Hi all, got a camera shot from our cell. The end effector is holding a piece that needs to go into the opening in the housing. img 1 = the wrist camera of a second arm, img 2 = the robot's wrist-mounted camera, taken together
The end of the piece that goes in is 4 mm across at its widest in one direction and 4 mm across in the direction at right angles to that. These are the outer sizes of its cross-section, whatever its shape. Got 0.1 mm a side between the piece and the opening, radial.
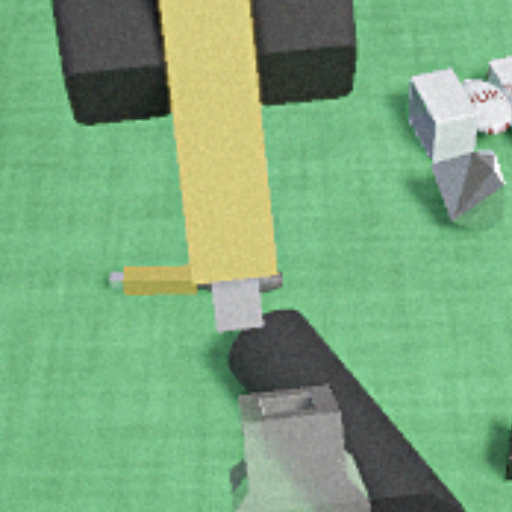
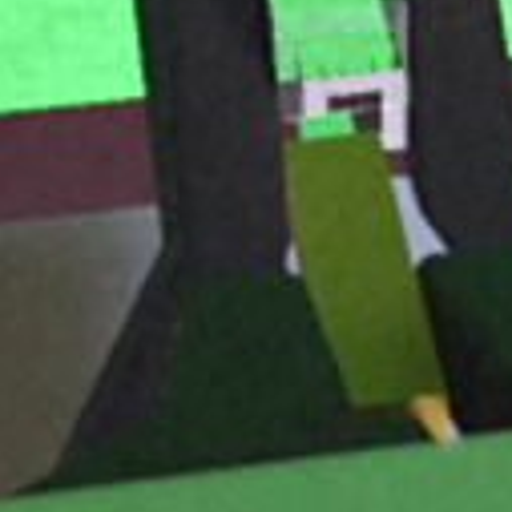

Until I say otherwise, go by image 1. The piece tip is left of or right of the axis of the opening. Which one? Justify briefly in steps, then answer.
Tip at (239, 324), opening at (287, 403)
Gap along the axis ≈ 6.5 mm
Pushed straight in, it lands at (246, 395)
Its miss has a component of 39.5 px left
Scale that way ≈ 11.53 px/mm
Offset = 39.5 / 11.53 = 3.4 mm
Final answer: Left

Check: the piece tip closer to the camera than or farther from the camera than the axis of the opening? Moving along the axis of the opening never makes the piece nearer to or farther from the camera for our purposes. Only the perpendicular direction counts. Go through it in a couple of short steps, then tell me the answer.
Image 1: tip at (239, 324), opening at (287, 403)
Image 2: tip at (324, 133), opening at (355, 114)
Let g be the gap along the axis, d the offset away from image 1's camera, and s the offset to the right in image 1
s ≈ -3.4 mm
In image 1 it looks 7.3 mm out along the axis: 0.96 g + 0.29 d = 7.3
In image 2 it looks 0.8 mm out along the axis: 0.64 g - 0.75 d + 0.14 s = 0.8
Solving: g = 6.5 mm, d = 3.8 mm
Final answer: Farther

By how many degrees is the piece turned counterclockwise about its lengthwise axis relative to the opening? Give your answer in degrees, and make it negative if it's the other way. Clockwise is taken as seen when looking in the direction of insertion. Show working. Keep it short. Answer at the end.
Across its tip, its midline runs from (216, 327) to (261, 321)
Matched to the opening, that would run from (216, 327) to (261, 321)
So it's rolled about 0°
Final answer: 0

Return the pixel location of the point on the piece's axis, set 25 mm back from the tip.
(207, 38)

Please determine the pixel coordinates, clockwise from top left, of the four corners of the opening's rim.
(261, 399), (309, 393), (314, 407), (264, 413)

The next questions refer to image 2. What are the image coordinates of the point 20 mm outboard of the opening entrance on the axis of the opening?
(397, 289)

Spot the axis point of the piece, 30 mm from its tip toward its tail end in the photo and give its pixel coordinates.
(389, 438)

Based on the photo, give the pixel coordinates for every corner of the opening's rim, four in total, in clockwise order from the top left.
(328, 97), (380, 91), (381, 131), (331, 137)

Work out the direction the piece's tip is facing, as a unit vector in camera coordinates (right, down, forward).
[-0.12, -0.50, 0.86]

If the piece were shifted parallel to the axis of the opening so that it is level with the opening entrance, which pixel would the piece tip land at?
(313, 81)
